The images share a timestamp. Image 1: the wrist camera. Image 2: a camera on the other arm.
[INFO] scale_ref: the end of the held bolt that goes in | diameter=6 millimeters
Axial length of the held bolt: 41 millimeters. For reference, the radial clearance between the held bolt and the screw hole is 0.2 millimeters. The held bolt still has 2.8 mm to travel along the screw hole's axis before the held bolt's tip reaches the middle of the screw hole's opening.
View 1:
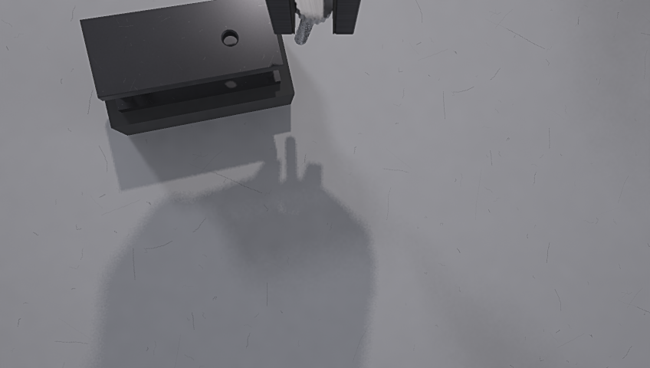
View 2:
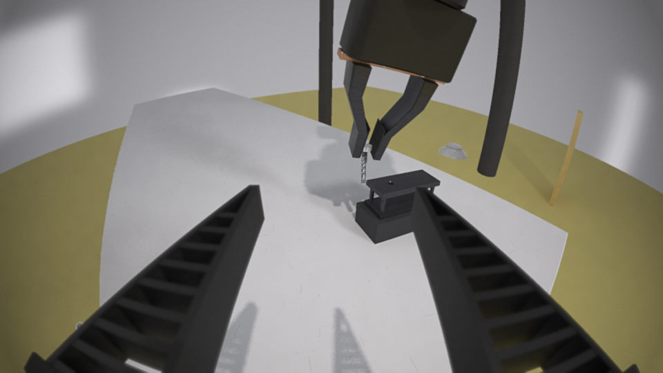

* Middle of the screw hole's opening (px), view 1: (229, 38)
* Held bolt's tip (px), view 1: (300, 38)
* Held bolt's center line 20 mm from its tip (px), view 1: (306, 22)
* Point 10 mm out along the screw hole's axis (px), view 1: (228, 29)
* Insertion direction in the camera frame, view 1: [-0.16, 0.02, 0.99]
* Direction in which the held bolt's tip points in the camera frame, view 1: [-0.17, -0.03, 0.98]
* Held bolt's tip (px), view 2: (363, 182)
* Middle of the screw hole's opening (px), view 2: (390, 183)
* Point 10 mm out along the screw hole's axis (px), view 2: (391, 174)
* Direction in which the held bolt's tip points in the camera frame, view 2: [0.01, 0.89, 0.45]
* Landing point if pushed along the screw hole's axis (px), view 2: (363, 185)
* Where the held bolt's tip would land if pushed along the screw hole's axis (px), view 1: (299, 41)
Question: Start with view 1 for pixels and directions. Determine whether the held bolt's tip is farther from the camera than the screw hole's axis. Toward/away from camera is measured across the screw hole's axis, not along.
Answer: Yes
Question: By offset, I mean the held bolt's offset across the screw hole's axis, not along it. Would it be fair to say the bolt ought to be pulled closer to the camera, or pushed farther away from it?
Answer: pulled
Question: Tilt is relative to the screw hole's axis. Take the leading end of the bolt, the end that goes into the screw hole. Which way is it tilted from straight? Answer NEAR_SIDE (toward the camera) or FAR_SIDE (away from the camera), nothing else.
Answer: FAR_SIDE
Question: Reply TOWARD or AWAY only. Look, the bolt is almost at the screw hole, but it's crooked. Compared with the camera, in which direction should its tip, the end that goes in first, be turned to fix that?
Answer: TOWARD
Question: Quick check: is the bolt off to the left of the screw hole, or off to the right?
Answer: It's off to the right.
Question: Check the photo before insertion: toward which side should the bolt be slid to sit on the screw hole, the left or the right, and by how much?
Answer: The left, 32 mm
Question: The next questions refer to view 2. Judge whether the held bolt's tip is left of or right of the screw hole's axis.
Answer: Left
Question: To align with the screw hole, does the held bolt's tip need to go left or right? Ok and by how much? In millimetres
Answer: 29 mm right
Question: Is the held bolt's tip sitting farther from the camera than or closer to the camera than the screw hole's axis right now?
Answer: Closer
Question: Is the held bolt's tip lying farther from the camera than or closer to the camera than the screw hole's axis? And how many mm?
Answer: 12 mm closer
